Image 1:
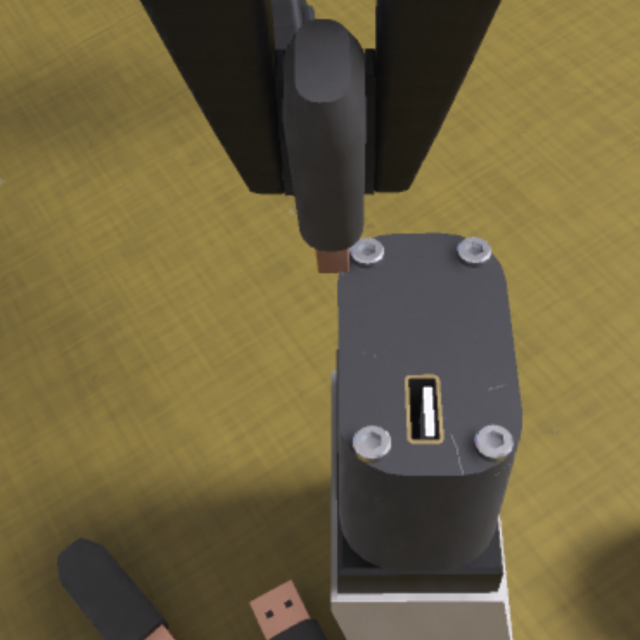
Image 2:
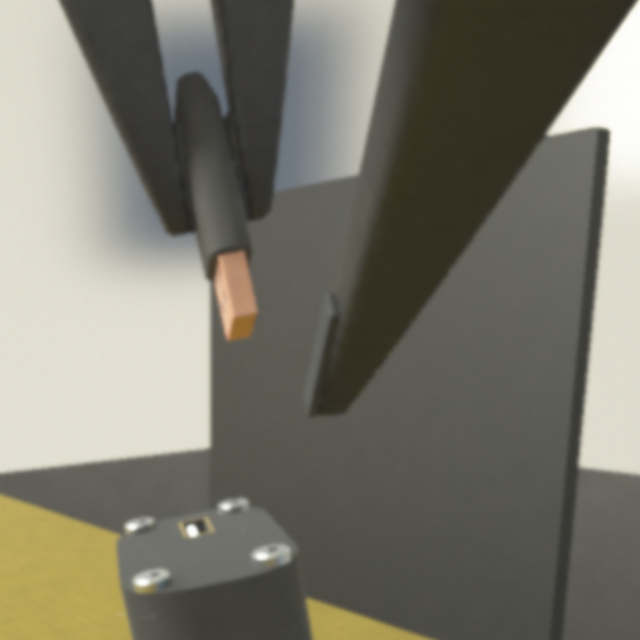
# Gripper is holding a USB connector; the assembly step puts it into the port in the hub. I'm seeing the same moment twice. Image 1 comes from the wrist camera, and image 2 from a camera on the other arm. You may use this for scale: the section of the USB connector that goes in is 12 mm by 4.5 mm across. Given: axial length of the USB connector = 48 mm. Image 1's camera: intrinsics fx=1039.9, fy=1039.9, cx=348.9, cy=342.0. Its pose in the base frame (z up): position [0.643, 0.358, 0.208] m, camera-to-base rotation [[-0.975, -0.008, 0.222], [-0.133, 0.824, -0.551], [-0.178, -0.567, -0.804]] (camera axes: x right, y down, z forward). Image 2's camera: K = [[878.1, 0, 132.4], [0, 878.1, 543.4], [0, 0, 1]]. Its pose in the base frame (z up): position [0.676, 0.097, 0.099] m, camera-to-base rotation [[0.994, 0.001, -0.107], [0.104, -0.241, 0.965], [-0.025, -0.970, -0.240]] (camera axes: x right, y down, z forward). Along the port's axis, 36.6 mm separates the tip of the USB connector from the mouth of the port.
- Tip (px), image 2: (242, 328)
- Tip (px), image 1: (333, 233)
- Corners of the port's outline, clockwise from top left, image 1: (408, 378), (435, 378), (440, 440), (411, 440)
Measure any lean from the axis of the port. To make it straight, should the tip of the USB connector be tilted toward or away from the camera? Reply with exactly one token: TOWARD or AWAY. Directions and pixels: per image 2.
AWAY
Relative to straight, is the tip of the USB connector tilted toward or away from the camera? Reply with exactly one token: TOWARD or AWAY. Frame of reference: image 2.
TOWARD
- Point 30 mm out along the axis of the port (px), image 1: (436, 299)
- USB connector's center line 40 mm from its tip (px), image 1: (324, 99)
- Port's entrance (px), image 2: (196, 527)
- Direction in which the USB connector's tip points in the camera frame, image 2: [0.19, 0.97, -0.12]
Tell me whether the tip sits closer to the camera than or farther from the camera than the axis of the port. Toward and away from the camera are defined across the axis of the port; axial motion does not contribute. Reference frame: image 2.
Closer
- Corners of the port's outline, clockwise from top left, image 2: (181, 523), (204, 518), (211, 531), (187, 536)
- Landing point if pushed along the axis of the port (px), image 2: (275, 519)
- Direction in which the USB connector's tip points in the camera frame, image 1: [0.01, 0.25, 0.97]
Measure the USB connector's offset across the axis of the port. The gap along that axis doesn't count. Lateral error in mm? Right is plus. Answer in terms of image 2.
15.5 mm
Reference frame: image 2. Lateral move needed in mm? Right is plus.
-15.5 mm
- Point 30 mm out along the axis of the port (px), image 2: (167, 378)
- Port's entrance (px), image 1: (423, 408)
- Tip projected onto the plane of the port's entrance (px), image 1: (335, 374)
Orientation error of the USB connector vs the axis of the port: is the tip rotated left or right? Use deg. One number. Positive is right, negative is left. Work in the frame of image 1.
-1
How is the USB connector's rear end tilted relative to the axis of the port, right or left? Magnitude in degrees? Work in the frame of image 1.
Right, 1 degree
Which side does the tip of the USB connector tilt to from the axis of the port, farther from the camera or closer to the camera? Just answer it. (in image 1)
Farther
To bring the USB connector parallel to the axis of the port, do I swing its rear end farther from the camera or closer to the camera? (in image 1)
Farther
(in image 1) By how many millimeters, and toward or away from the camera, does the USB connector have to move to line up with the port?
5.9 mm toward the camera.
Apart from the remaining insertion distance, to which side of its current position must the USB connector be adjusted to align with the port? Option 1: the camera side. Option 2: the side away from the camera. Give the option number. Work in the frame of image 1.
1
